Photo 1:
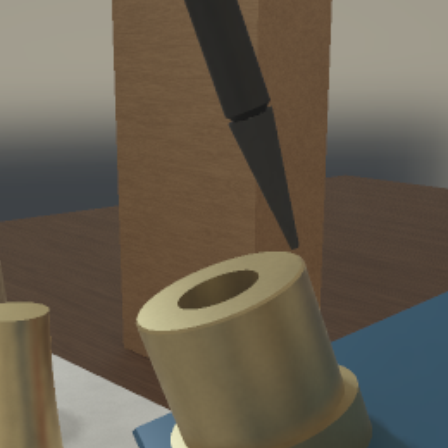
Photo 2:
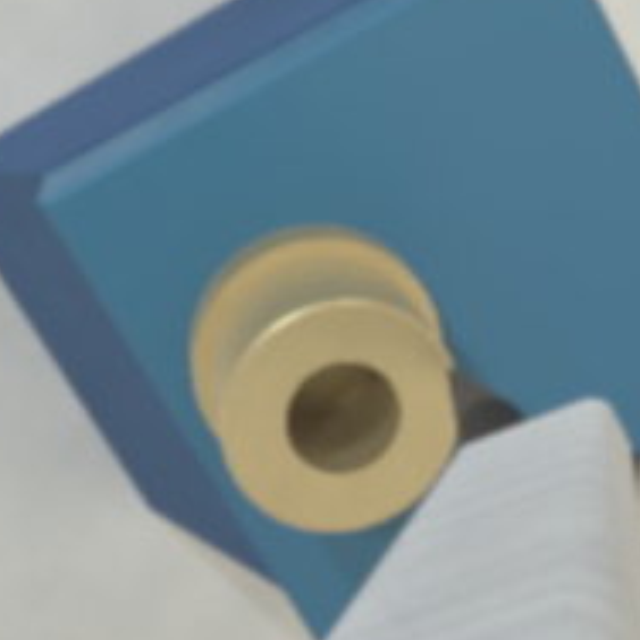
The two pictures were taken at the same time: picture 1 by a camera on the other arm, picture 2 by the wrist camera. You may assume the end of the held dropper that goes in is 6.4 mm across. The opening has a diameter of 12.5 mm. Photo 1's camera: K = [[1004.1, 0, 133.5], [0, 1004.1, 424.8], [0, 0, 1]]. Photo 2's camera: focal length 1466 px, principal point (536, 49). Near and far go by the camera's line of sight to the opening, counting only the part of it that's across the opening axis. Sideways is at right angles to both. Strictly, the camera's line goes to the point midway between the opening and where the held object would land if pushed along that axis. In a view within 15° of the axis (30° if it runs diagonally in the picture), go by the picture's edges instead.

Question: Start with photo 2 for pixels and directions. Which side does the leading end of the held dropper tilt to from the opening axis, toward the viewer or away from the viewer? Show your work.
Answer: If it were straight, the held dropper would be seen about 22° from end-on
It's seen about 19° from end-on
Its back end leans 22 - 19 = 3° toward the viewer, so its leading end points away from the viewer
So: Away
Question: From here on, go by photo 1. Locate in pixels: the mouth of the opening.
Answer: (217, 289)
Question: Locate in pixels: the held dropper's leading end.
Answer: (295, 247)
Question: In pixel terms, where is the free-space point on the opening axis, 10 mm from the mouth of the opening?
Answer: (194, 225)
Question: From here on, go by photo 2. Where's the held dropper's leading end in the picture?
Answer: (452, 373)
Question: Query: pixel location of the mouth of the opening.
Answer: (343, 417)
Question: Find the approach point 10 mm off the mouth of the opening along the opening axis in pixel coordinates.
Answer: (357, 451)
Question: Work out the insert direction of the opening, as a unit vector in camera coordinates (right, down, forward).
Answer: [-0.27, -0.10, 0.96]
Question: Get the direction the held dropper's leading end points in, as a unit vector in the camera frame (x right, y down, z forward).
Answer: [-0.24, -0.06, 0.97]
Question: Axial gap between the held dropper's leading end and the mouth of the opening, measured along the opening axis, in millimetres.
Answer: 1.6 mm
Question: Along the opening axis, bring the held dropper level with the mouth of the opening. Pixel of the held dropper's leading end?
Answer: (449, 369)
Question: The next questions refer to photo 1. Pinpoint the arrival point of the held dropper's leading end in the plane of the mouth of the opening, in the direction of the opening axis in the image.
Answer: (298, 257)
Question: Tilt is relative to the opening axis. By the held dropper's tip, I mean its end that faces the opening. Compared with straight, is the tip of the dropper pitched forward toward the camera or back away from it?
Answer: The tip is pitched forward toward the camera.
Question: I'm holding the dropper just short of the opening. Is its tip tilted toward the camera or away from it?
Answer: Toward the camera.
